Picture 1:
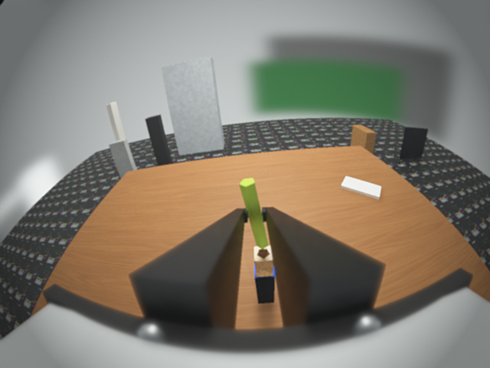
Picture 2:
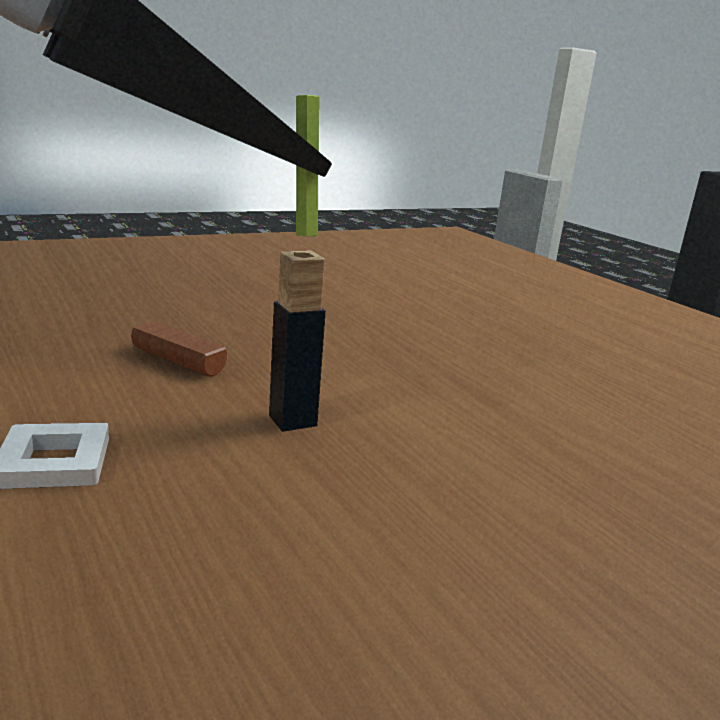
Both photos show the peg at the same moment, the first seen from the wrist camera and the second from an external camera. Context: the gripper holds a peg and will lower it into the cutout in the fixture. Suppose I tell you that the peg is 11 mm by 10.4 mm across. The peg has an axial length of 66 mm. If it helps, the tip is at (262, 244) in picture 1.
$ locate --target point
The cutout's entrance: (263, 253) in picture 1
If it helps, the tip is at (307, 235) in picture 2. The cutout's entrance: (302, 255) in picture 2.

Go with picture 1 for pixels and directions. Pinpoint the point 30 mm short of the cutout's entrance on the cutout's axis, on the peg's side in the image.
(261, 230)
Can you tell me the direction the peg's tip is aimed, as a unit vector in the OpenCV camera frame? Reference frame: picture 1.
[0.21, 0.83, 0.52]
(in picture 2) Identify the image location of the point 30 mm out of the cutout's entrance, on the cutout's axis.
(305, 195)
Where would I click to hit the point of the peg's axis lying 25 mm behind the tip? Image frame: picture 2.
(307, 184)
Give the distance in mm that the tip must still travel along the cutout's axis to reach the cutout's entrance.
10.0 mm
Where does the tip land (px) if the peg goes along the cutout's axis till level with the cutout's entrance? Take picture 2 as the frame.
(306, 255)
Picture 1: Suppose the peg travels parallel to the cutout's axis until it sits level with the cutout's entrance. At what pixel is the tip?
(263, 251)
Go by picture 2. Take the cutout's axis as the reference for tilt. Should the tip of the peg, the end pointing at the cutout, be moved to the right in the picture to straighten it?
No
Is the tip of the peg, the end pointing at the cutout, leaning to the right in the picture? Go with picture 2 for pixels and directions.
Yes
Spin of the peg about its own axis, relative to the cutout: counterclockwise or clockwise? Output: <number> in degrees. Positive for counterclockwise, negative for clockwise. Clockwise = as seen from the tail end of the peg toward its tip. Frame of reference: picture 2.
-10.1
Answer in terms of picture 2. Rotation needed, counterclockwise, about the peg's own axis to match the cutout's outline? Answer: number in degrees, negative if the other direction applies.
10.1
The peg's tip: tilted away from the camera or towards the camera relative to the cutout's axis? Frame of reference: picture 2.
Towards
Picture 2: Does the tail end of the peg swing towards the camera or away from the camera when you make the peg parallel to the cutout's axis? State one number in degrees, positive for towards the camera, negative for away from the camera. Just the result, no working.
5.9
